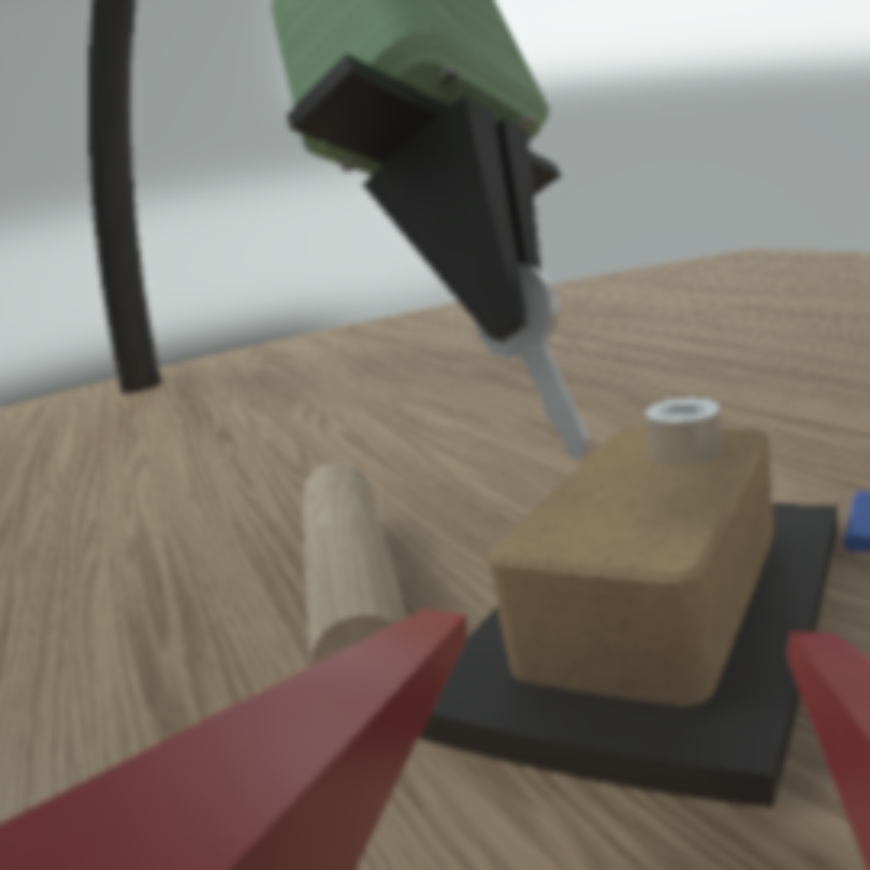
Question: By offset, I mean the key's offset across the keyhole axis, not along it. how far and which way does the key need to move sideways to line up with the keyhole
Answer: 25 mm right
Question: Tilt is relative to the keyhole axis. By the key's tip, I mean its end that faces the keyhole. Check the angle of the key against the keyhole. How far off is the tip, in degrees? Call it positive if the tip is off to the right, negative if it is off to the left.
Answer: +20°
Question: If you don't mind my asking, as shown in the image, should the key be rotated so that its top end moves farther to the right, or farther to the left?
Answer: Its top end should move 20° farther to the right.
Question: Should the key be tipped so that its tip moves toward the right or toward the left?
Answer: Its tip should move toward the left.
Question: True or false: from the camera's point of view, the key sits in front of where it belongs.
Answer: True
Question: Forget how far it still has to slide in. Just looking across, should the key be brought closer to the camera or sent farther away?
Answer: farther away
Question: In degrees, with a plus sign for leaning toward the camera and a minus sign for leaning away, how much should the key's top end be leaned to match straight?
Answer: +29°
